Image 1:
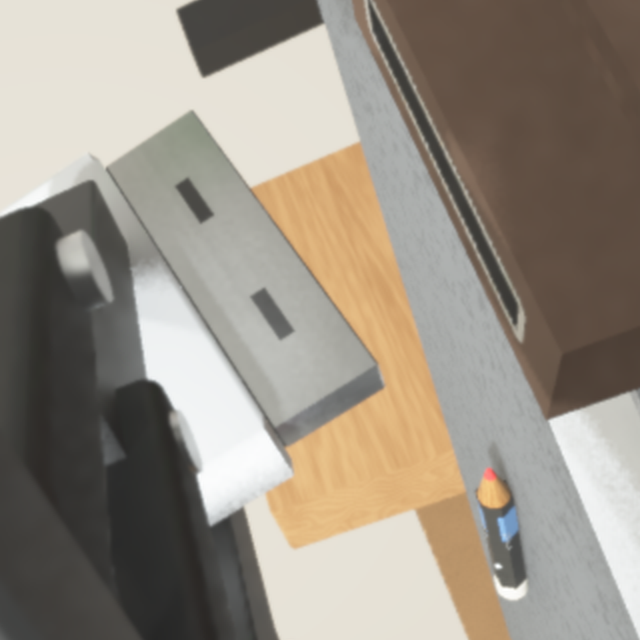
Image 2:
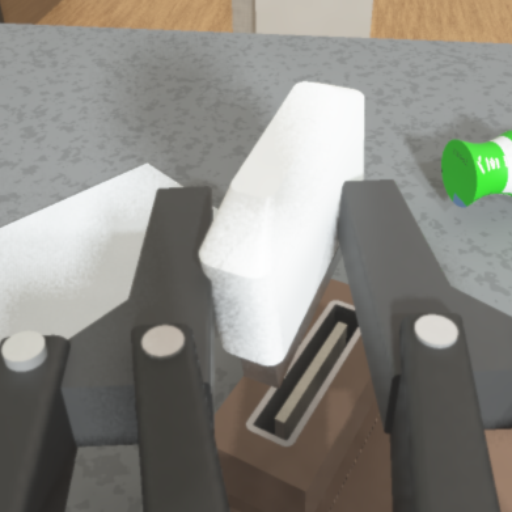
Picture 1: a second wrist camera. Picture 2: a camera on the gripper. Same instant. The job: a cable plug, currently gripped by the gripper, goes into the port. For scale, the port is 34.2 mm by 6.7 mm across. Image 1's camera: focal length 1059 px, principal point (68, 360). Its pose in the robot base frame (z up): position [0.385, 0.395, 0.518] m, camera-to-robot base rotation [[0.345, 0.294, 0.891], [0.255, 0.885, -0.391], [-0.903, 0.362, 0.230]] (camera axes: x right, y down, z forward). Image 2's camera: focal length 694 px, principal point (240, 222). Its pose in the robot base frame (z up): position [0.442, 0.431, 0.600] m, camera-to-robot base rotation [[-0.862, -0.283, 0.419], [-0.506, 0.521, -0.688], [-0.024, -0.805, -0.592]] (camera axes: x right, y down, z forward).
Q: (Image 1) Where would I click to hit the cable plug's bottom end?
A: (284, 239)
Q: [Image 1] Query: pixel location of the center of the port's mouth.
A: (438, 154)
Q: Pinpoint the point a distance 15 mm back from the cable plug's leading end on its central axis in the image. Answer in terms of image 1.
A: (151, 325)
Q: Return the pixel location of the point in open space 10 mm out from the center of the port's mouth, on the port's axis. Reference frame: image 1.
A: (332, 198)
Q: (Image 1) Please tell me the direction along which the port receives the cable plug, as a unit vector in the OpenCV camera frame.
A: [0.90, -0.36, -0.23]
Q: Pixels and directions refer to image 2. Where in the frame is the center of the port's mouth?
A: (313, 365)
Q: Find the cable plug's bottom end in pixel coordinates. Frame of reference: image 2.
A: (301, 302)
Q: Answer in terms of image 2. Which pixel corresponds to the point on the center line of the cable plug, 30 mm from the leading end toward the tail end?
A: (289, 176)
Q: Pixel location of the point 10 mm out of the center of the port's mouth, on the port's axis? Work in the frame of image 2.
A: (315, 326)
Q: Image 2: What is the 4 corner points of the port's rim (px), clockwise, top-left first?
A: (335, 303), (366, 314), (287, 441), (252, 425)
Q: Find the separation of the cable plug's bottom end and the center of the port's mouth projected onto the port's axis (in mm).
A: 15 mm
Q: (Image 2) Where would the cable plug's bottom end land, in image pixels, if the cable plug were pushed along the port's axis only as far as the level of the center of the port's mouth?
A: (299, 363)
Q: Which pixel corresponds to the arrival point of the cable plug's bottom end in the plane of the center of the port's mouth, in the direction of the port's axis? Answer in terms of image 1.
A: (443, 174)
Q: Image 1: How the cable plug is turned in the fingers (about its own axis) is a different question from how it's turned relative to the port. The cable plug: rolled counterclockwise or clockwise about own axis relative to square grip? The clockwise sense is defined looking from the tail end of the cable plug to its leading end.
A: clockwise
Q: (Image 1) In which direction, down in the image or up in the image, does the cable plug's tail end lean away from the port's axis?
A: down
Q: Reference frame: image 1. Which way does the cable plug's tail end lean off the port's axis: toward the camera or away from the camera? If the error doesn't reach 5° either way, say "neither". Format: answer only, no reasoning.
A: toward
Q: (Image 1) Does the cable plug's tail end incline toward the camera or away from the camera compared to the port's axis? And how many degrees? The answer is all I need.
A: toward, 6°
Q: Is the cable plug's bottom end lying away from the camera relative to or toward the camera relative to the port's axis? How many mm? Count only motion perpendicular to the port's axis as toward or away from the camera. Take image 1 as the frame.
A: away, 2 mm
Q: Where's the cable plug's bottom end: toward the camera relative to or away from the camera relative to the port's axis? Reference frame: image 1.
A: away
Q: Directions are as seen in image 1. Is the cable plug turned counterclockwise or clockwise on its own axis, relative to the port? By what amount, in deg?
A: counterclockwise, 4°
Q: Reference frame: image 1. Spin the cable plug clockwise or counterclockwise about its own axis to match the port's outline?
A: clockwise
